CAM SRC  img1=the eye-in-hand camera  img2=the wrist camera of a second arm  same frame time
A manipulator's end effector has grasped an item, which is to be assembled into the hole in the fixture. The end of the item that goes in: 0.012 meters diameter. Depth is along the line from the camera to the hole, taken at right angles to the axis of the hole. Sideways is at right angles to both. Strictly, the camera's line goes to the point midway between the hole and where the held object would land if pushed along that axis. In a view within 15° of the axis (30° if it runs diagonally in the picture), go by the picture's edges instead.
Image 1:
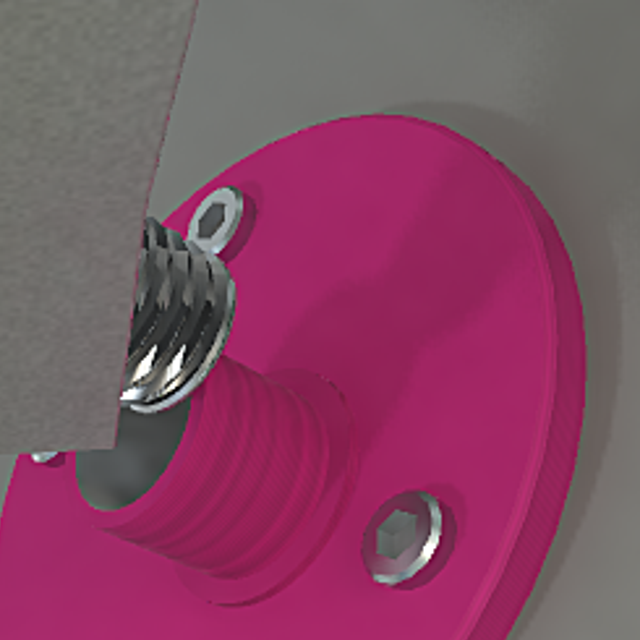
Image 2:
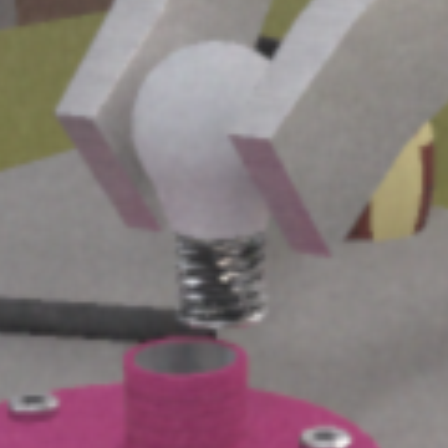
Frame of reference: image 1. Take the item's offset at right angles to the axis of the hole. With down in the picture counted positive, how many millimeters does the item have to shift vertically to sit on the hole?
7.2 mm
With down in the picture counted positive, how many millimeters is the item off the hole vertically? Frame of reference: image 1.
-7.2 mm
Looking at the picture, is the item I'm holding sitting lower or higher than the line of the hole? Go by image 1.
higher
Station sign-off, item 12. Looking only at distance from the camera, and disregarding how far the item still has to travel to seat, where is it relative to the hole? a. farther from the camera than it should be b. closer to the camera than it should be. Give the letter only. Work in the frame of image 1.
b
